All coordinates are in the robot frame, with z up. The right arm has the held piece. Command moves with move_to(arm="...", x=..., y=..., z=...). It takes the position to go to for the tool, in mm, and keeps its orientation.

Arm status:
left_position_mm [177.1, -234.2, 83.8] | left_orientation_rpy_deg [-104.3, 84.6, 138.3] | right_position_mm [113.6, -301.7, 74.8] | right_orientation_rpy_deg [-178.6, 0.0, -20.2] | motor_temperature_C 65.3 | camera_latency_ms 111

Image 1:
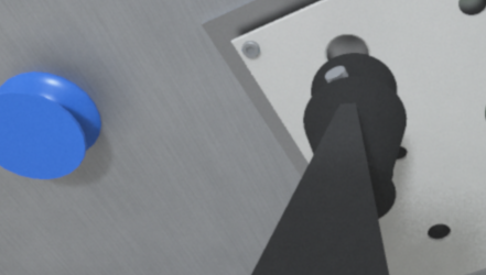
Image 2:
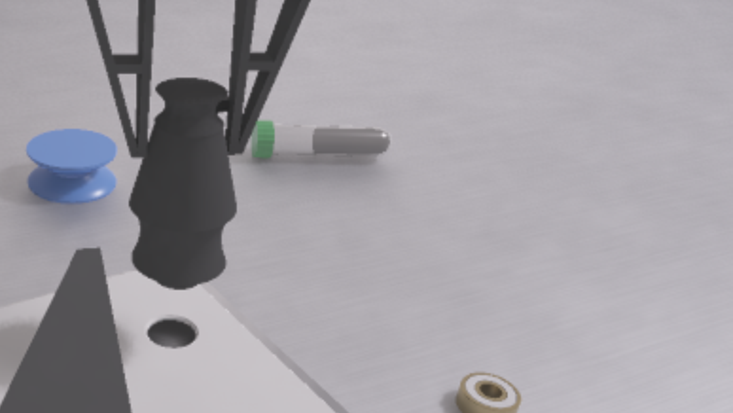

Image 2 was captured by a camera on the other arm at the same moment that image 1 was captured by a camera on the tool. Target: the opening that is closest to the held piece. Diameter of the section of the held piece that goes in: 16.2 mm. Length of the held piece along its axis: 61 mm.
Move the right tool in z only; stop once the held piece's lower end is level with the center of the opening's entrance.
move_to(arm="right", x=113.6, y=-301.7, z=51.3)

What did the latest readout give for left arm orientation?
[-104.3, 84.6, 138.3]

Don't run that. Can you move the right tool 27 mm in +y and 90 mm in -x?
move_to(arm="right", x=23.6, y=-274.7, z=74.8)
